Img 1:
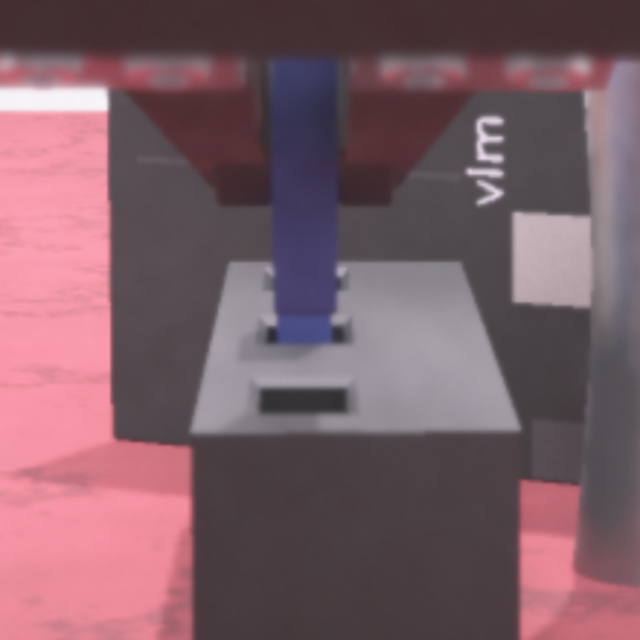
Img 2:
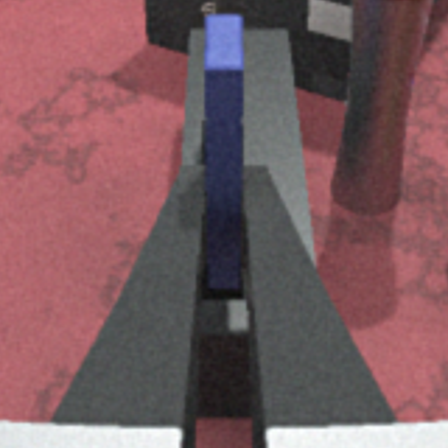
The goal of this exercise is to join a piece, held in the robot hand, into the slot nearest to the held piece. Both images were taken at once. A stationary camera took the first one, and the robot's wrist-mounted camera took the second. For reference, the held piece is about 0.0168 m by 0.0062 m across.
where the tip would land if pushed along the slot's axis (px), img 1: (306, 410)
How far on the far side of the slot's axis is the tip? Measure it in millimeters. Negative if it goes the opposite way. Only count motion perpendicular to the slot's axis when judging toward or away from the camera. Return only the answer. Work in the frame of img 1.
-8.6
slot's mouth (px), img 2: (222, 263)
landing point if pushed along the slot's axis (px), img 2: (224, 292)
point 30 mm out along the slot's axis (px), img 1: (301, 103)
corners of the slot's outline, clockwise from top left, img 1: (259, 378), (346, 377), (348, 412), (255, 413)
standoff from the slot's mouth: 10.8 mm
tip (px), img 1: (305, 303)
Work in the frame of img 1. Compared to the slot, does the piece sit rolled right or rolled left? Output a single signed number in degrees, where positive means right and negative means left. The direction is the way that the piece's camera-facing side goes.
0
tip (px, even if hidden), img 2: (224, 259)
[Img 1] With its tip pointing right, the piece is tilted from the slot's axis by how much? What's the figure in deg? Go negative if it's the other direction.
0
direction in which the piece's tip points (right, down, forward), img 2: [0.00, 0.80, 0.60]
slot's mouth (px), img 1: (302, 394)
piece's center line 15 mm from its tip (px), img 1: (305, 153)
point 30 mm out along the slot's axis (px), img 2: (221, 162)
